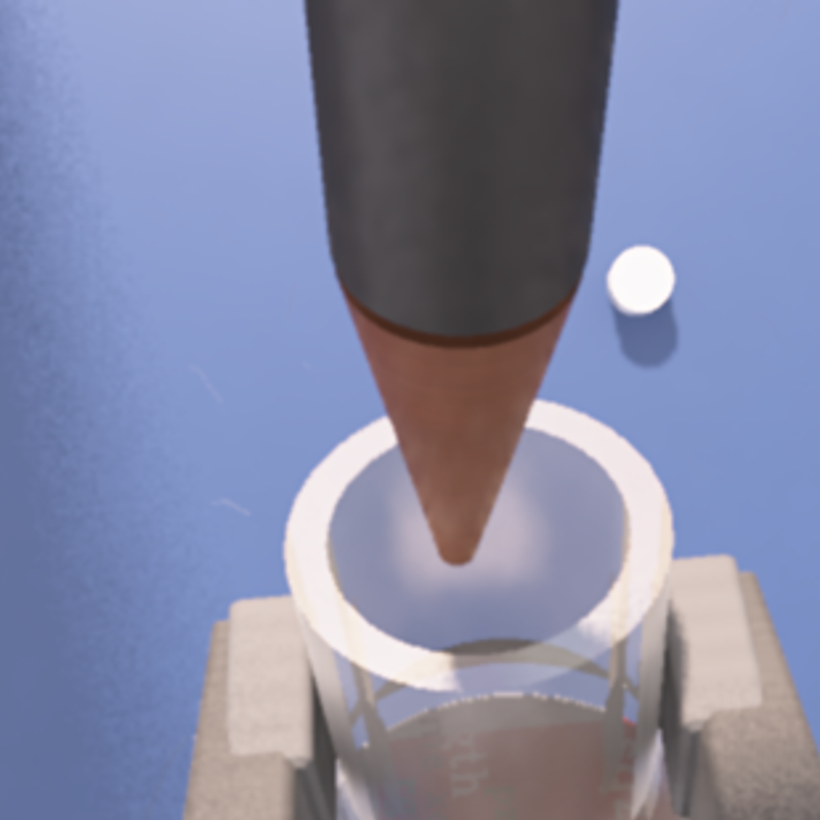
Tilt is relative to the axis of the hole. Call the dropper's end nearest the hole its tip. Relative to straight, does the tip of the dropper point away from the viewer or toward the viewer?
away
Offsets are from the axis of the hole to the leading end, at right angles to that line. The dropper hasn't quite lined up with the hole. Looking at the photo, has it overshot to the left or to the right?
It has overshot to the left.
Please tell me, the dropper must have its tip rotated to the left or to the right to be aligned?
To the right.
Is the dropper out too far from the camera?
No
